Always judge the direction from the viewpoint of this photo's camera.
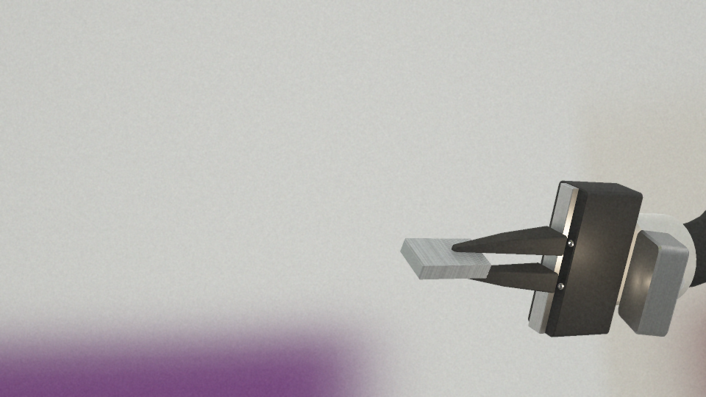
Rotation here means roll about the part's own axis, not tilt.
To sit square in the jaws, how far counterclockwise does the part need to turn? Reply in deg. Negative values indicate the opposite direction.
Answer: +16
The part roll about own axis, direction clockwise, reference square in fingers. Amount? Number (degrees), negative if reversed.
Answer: +16
